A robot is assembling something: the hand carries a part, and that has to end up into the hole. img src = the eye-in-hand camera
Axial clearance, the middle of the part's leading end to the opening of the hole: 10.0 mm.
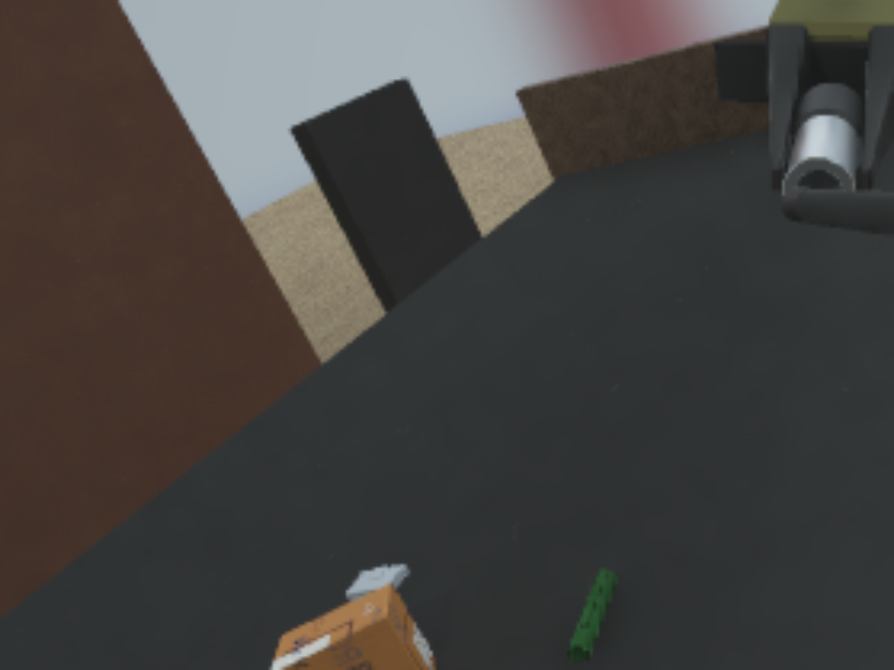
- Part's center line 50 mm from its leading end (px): (869, 211)
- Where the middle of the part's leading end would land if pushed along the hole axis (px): (799, 188)
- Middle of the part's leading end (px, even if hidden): (796, 204)
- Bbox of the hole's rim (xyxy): [797, 170, 840, 210]
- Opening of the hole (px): (819, 190)
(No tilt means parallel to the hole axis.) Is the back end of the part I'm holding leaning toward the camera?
Yes.
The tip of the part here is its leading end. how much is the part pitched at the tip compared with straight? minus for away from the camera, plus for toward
-27.6°
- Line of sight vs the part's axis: 18.2°
